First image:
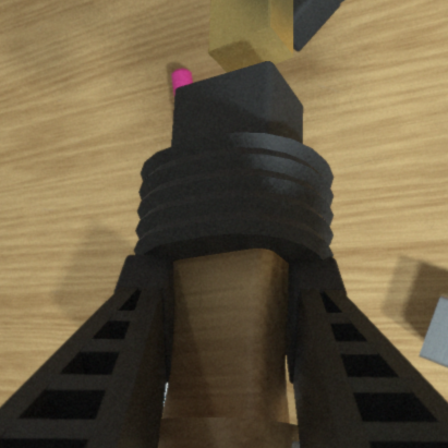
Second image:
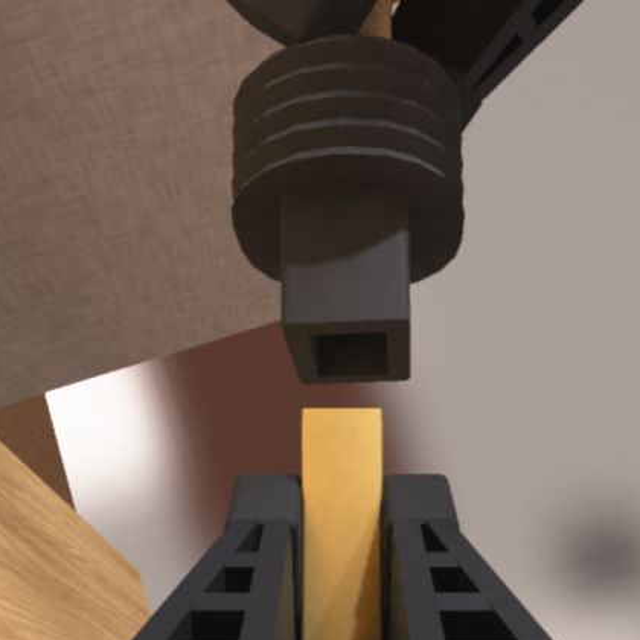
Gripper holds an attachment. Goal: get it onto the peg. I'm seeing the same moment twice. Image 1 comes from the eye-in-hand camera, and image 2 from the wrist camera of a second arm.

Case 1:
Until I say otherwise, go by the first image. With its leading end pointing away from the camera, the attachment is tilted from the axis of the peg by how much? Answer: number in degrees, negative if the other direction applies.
-1

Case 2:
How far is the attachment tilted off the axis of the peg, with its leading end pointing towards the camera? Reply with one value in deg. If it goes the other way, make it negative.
1

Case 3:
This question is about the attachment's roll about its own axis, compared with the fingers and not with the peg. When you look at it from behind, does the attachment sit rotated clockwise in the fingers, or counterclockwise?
counterclockwise

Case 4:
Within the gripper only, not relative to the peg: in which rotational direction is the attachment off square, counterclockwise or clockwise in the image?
Counterclockwise

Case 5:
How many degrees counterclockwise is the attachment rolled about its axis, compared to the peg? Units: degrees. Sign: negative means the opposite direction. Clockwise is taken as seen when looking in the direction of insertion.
-4

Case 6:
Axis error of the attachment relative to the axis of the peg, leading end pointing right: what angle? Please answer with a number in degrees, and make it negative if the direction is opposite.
1
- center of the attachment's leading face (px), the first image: (240, 97)
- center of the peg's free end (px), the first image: (250, 54)
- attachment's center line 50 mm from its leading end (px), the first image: (230, 319)
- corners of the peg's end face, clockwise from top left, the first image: (207, 52), (270, 25), (294, 56), (233, 79)
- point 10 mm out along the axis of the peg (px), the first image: (250, 93)
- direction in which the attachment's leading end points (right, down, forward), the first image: [0.04, -0.97, 0.25]
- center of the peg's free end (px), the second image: (342, 424)
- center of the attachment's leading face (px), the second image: (350, 355)
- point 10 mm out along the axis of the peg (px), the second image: (342, 359)
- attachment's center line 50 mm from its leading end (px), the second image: (347, 60)
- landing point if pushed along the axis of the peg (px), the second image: (350, 428)
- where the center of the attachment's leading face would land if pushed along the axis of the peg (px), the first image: (241, 53)

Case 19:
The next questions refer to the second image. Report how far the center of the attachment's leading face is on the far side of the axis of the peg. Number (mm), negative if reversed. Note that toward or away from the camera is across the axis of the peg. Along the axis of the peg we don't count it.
1.8

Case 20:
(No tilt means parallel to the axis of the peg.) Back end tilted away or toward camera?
away

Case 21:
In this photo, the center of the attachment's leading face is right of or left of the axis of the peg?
right
